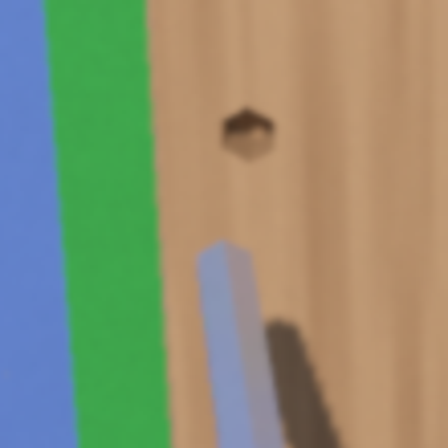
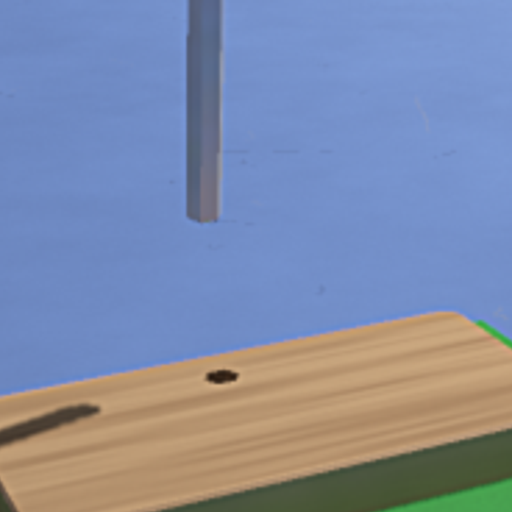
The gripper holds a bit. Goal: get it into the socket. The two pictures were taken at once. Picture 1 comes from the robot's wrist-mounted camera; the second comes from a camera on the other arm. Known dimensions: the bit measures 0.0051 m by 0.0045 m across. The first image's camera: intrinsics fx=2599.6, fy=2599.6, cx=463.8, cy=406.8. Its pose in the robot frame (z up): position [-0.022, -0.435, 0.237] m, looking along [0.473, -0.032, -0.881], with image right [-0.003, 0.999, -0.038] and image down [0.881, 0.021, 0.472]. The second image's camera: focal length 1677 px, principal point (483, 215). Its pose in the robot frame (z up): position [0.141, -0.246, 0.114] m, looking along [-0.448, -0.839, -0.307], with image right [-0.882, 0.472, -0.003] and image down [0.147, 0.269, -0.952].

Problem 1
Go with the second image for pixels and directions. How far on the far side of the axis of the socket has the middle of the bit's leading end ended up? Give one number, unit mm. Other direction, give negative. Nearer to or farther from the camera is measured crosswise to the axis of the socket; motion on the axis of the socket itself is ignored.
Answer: -1.2
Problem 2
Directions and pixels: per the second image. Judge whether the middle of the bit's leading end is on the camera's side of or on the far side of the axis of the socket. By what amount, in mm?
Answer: Camera's side, 1.2 mm
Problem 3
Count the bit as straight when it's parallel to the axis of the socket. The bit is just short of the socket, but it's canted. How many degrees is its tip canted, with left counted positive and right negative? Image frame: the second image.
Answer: +3°
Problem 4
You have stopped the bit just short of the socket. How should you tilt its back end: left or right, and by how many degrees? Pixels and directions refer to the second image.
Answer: Left, 3°
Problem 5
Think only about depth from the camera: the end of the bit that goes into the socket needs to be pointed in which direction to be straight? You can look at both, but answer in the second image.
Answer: Toward the camera
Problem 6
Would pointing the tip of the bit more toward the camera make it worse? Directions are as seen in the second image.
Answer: No
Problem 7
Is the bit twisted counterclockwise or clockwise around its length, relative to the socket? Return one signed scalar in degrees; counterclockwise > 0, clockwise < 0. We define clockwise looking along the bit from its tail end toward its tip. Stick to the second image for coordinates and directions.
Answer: 0
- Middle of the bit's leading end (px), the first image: (224, 266)
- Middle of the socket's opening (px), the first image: (248, 135)
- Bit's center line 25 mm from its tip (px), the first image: (244, 405)
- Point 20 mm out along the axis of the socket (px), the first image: (222, 224)
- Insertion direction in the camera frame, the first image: [0.04, -0.47, 0.88]
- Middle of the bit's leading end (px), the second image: (203, 216)
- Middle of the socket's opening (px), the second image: (221, 376)
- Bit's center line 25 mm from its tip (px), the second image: (205, 50)
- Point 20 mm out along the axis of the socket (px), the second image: (214, 246)
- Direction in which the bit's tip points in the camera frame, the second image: [-0.08, 0.89, 0.45]
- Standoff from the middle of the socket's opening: 25.0 mm
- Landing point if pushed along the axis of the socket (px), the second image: (213, 380)
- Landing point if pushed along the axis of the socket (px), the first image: (257, 150)
